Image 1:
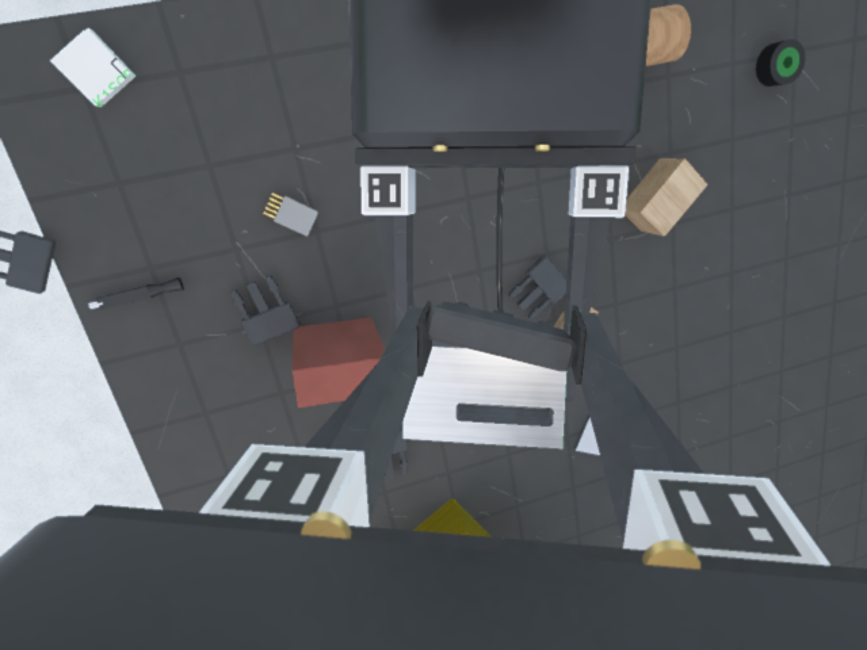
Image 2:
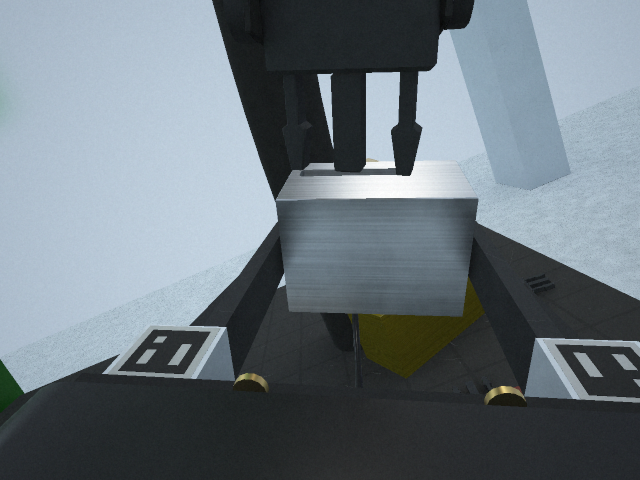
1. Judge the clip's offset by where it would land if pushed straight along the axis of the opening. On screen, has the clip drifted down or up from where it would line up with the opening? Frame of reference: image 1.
Up
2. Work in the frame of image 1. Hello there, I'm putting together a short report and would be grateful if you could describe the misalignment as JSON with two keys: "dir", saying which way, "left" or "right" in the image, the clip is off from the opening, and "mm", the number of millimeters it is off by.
{"dir": "left", "mm": 1.5}
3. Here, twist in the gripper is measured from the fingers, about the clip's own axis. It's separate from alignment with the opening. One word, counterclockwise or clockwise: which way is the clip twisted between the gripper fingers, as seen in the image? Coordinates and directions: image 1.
clockwise
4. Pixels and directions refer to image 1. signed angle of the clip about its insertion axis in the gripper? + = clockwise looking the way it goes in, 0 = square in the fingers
+12°
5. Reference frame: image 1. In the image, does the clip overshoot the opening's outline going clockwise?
Yes.
